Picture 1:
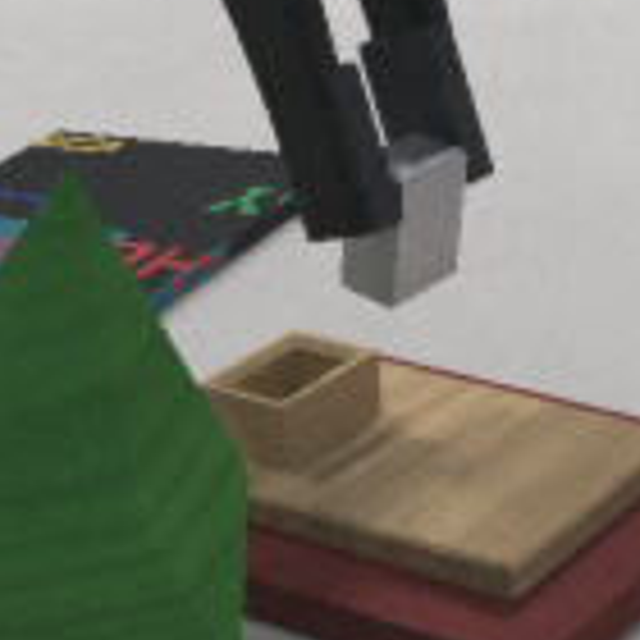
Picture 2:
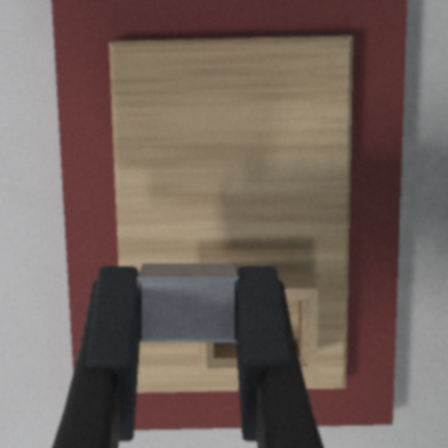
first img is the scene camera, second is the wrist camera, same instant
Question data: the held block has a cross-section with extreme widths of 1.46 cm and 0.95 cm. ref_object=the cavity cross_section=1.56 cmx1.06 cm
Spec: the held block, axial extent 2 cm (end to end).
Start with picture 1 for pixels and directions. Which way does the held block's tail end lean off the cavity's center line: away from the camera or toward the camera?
Toward
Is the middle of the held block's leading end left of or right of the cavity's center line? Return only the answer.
Right
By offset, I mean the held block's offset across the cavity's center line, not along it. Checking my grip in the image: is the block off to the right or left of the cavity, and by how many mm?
Right, 16.5 mm
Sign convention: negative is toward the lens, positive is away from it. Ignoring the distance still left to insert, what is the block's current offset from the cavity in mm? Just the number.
1.9
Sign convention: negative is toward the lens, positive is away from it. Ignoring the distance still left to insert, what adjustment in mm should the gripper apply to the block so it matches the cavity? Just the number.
-1.9
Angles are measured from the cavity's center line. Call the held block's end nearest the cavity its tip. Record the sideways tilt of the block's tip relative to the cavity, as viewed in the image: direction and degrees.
Left, 8°
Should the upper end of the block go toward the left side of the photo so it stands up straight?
Yes
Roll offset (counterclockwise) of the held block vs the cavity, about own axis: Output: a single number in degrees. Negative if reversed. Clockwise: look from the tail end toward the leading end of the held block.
-1
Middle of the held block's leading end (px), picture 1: (398, 282)
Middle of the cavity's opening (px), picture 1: (287, 366)
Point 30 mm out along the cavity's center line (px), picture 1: (269, 167)
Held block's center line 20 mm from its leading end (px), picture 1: (409, 156)
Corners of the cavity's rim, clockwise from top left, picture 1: (222, 380), (294, 338), (351, 352), (280, 396)
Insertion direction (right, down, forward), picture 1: [0.03, 0.96, 0.29]
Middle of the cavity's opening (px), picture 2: (257, 332)
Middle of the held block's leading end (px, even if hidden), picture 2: (187, 291)
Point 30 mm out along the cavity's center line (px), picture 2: (271, 404)
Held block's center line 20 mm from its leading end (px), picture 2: (188, 310)
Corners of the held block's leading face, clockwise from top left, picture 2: (146, 267), (227, 267), (227, 316), (147, 316)
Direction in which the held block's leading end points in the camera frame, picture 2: [-0.01, -0.09, 1.00]
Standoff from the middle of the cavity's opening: 0.0104 m
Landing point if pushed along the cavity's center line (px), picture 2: (187, 272)
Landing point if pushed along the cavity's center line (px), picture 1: (403, 349)
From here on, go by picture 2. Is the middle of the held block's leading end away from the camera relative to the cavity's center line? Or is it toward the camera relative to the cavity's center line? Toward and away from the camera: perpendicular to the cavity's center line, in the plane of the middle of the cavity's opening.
Toward
